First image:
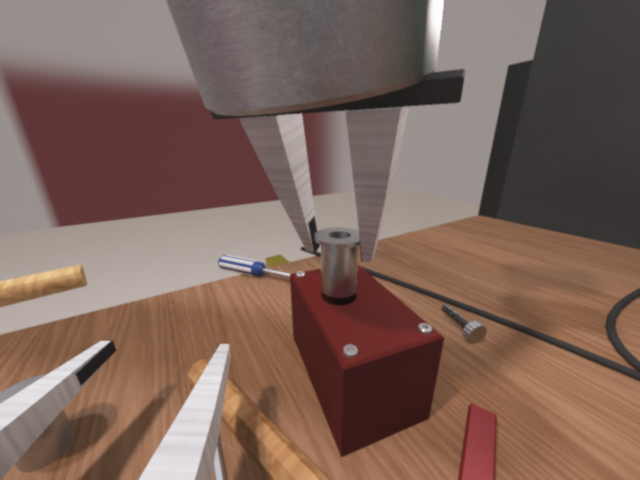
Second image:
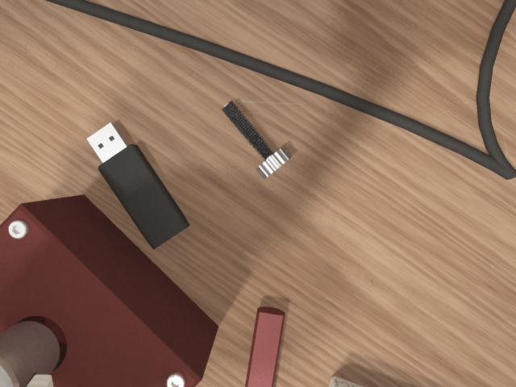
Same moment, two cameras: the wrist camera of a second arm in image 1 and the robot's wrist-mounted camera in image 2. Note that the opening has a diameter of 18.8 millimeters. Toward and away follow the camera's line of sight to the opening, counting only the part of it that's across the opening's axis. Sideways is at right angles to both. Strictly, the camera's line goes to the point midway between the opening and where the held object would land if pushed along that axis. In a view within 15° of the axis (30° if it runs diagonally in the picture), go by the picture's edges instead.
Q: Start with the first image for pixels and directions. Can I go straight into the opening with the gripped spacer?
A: Yes. It's lined up and straight, so guide it straight in.
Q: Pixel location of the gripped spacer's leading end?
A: [338, 288]
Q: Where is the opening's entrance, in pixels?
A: [338, 295]
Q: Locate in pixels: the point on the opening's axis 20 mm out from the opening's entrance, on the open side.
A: [339, 260]
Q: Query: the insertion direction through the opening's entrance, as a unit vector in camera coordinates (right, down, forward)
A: [0.01, 0.94, 0.35]
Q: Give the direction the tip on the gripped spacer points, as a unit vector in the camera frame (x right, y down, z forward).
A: [0.01, 0.94, 0.35]
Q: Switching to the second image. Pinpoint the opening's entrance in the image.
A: [36, 345]
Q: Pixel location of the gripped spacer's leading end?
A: [29, 350]
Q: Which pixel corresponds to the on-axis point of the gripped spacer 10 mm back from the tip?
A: [11, 365]
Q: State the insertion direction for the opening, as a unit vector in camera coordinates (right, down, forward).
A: [0.02, -0.05, 1.00]
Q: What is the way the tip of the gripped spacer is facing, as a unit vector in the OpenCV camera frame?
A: [0.02, -0.05, 1.00]
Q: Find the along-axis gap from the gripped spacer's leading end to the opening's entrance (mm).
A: 4 mm
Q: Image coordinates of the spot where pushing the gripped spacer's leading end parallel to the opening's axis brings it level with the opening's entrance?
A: [36, 345]
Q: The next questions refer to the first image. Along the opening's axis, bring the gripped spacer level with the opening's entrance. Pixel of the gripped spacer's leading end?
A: [338, 295]
